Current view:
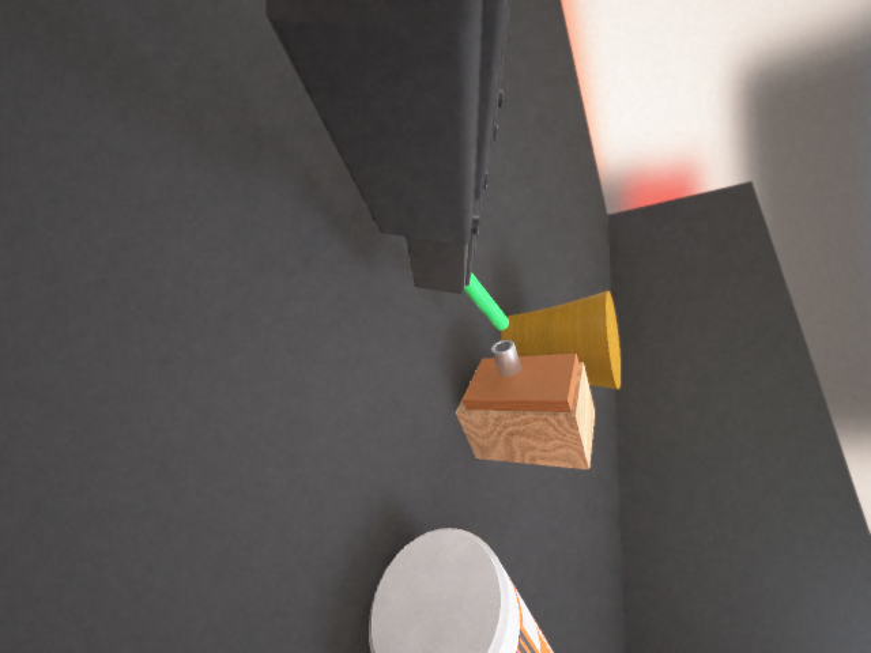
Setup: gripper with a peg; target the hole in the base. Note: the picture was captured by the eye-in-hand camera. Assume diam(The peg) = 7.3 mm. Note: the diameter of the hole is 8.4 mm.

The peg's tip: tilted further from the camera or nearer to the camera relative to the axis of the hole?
Further

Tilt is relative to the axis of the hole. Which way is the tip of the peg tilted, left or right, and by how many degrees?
Right, 13 degrees

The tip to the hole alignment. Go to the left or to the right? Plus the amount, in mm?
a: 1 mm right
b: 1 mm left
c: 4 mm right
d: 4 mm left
d

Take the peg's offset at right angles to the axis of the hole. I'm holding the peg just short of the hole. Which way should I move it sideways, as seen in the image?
Left.

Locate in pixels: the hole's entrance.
(502, 346)

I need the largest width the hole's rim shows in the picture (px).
16

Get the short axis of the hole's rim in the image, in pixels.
9

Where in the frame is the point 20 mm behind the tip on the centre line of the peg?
(485, 303)

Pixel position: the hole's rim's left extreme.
(494, 348)

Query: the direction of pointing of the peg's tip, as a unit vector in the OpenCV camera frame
[0.52, 0.46, 0.72]

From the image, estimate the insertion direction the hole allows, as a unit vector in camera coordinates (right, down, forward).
[0.35, 0.83, 0.42]

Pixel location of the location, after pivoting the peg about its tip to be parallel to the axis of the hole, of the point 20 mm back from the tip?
(490, 288)

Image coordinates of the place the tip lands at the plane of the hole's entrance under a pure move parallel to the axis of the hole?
(509, 346)
